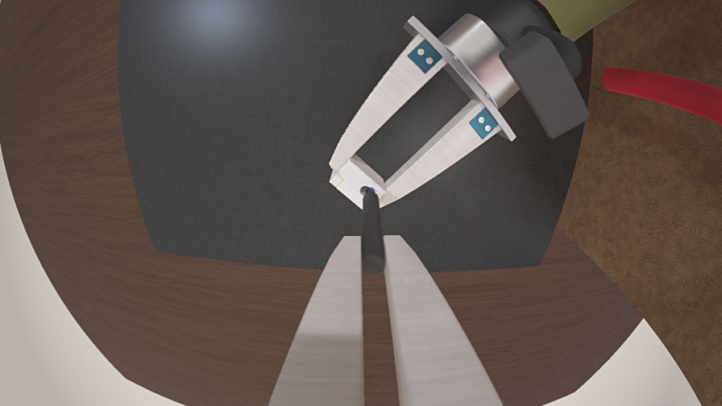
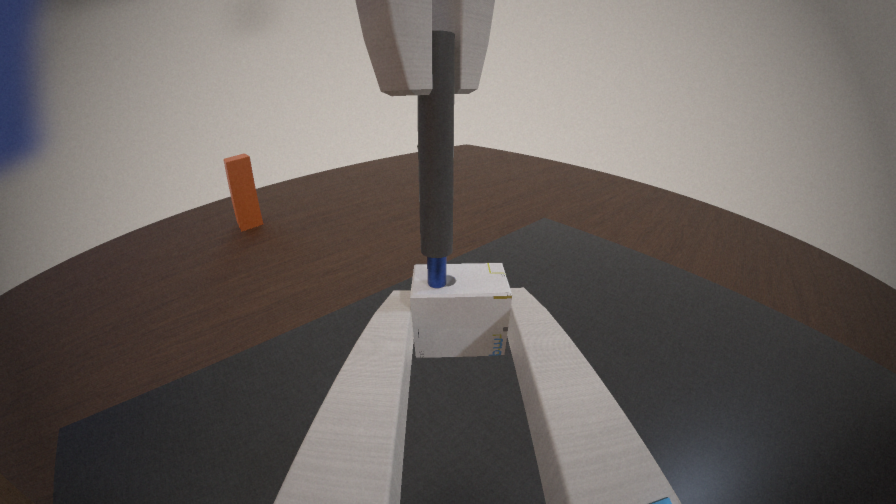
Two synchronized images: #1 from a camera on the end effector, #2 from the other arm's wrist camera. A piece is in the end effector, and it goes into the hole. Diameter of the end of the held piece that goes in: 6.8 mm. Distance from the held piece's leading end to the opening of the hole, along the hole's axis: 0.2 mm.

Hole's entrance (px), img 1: (365, 191)
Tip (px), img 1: (370, 191)
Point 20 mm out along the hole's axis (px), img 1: (366, 202)
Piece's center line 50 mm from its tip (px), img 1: (371, 226)
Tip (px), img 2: (437, 283)
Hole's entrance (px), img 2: (445, 280)
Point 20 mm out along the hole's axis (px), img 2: (444, 230)
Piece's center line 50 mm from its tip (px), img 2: (435, 142)
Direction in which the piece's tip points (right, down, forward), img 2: [-0.01, 0.89, 0.45]
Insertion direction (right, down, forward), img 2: [0.01, 0.88, 0.48]
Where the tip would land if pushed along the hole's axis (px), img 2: (437, 284)
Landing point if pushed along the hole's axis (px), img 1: (370, 191)

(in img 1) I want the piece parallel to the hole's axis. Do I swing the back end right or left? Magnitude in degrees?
Right, 2 degrees

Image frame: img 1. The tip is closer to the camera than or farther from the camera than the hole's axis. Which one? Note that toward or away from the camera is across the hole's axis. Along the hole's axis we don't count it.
Farther

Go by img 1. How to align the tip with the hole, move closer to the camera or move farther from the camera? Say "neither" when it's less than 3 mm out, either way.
neither

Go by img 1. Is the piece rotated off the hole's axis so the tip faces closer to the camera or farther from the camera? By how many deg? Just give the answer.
0 degrees

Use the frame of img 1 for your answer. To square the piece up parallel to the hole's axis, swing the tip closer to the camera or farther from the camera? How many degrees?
0 degrees

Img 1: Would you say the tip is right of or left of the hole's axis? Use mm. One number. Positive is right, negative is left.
4

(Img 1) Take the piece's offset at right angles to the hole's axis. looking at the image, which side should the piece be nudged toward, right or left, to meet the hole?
left

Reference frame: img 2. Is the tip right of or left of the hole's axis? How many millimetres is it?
Left, 3 mm

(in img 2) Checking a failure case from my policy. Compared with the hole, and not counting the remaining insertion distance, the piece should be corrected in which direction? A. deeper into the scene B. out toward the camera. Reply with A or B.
A

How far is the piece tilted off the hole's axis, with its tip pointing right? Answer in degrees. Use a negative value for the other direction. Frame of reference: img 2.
-1

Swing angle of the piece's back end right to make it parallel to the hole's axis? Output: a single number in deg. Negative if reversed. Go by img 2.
-1
